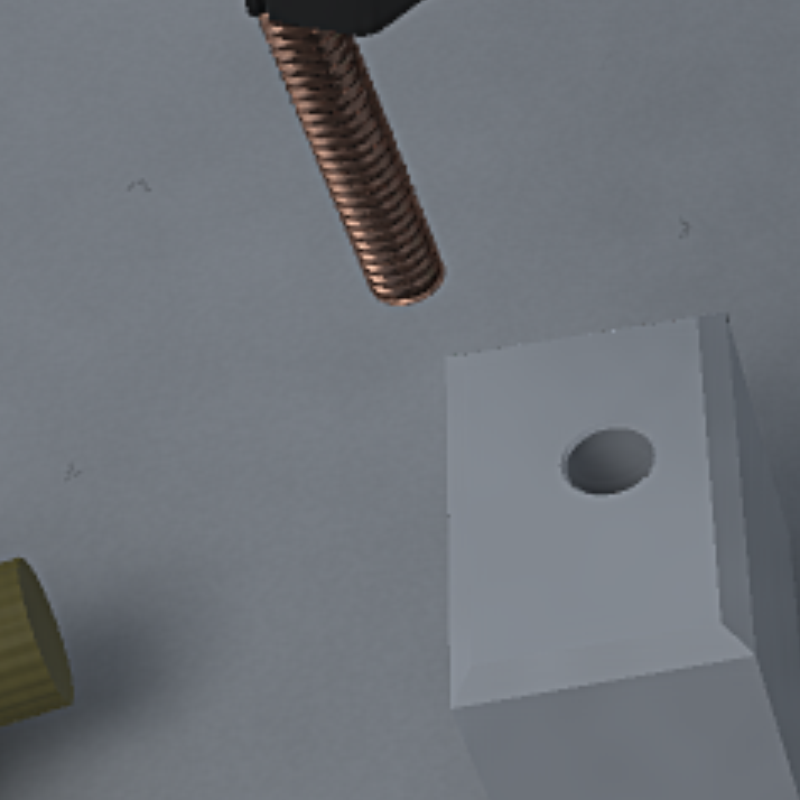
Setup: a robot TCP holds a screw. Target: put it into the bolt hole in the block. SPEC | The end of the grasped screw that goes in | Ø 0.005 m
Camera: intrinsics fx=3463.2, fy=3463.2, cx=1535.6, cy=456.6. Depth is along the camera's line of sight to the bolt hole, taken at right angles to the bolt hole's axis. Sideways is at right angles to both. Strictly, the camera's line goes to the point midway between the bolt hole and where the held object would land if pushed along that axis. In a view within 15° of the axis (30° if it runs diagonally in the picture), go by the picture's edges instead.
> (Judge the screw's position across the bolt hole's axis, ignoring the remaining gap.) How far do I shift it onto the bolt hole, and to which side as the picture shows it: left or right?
8.7 mm to the right
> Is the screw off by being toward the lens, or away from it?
Toward the lens, 8.9 mm.
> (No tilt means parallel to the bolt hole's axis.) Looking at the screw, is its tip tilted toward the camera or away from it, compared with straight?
toward
